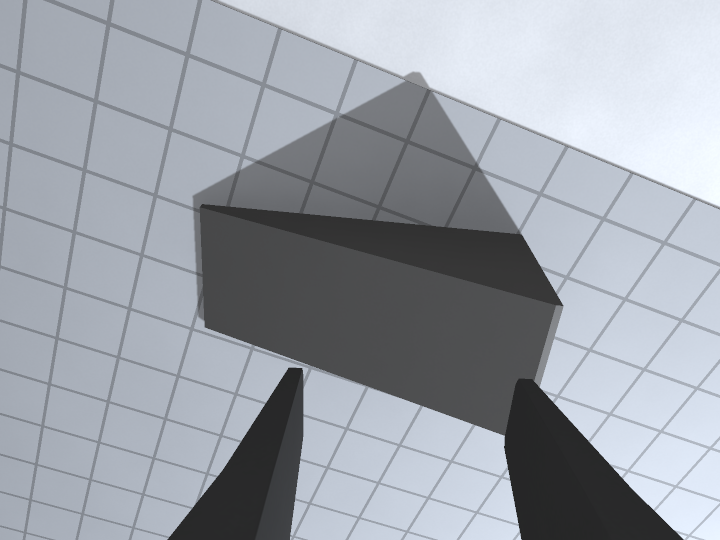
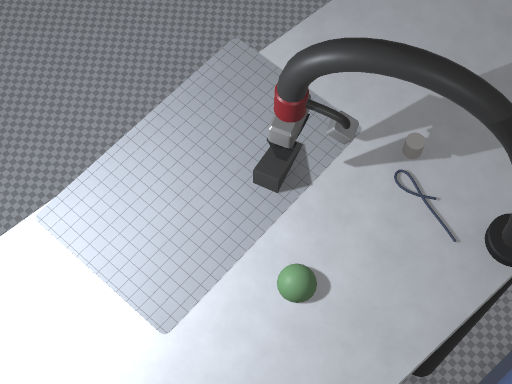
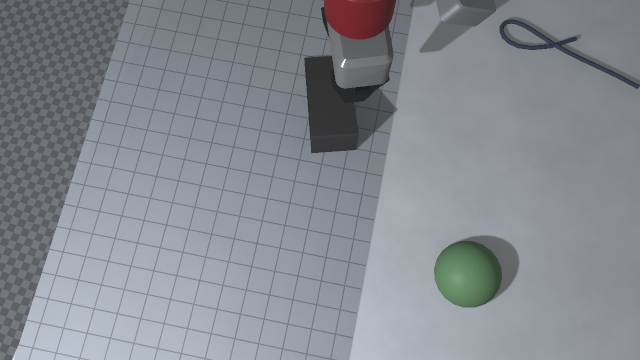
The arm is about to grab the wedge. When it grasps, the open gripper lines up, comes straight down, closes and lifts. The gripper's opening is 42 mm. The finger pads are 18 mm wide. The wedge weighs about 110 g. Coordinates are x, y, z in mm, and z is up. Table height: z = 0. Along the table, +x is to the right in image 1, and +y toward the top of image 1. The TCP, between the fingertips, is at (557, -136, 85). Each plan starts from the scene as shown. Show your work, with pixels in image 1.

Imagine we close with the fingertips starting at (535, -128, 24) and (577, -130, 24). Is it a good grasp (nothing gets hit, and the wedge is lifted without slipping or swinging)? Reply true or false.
Open fingertips: (324, 246) and (466, 255)
Their height above the table: 24 mm
Way in: a finger hits the wedge at (478, 301).
Answer: false

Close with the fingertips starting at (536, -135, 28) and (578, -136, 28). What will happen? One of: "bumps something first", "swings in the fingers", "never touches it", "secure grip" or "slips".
Open fingertips: (326, 273) and (468, 280)
Their height above the table: 28 mm
Way in: a finger hits the wedge at (479, 322).
Answer: bumps something first
